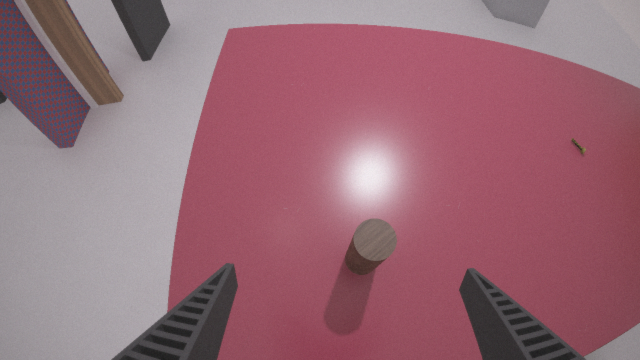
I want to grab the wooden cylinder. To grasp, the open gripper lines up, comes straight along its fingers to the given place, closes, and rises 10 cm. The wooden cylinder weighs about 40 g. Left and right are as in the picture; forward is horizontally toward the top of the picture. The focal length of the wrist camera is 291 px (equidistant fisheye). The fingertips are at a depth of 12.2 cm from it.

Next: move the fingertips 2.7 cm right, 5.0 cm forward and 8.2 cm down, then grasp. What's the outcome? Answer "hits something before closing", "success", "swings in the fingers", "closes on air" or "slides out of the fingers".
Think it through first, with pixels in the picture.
Open fingertips: [304, 226] and [438, 229]
Their height above the table: 7.6 cm
Way in: clear.
The fingers overlap it by 1.0 cm from their tips.
Width at the pads: 3.3 cm
Once gripped, the pads press on it head-on.
Weight: about 40 g
Center of mass: [367, 250]
The pads can hold that.
Answer: success
